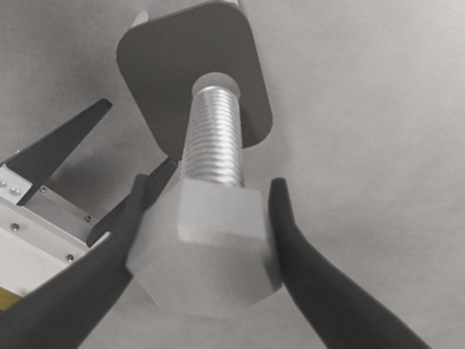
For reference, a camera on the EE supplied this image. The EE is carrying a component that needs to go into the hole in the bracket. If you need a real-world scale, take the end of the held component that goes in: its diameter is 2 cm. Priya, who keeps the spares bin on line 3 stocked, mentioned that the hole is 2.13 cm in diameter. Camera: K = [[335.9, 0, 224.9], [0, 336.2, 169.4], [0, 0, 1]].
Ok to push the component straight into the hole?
Yes. It's lined up and straight, so guide it straight in.

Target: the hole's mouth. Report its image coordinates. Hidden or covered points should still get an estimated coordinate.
[215, 95]

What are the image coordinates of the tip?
[215, 107]

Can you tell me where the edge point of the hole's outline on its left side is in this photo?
[191, 94]

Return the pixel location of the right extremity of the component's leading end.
[237, 108]

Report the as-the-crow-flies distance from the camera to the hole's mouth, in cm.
15.0 cm

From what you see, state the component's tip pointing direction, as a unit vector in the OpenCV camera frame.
[0.00, -0.62, 0.78]

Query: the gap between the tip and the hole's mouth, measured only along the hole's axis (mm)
10

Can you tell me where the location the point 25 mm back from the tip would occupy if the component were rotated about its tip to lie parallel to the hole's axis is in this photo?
[213, 141]

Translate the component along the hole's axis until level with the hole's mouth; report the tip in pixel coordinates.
[215, 95]
